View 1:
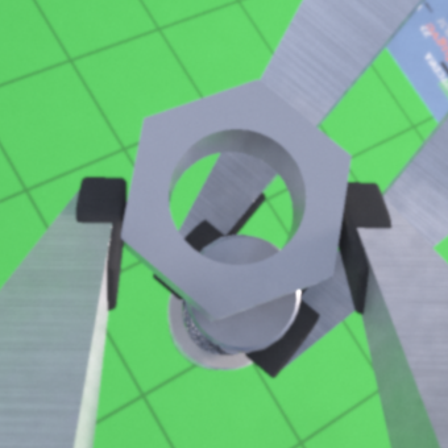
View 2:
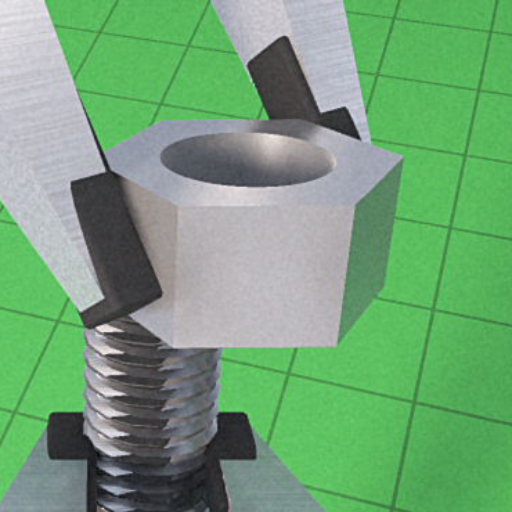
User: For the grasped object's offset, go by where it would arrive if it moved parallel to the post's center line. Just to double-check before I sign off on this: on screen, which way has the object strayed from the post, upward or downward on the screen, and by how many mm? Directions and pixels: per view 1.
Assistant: Upward, 15.7 mm
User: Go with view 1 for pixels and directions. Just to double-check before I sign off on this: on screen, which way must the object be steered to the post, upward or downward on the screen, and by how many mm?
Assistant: Downward, 15.7 mm
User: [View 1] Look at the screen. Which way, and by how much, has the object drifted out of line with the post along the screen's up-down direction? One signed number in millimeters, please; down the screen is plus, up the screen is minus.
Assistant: -15.7 mm
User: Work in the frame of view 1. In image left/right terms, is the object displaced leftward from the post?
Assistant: Yes
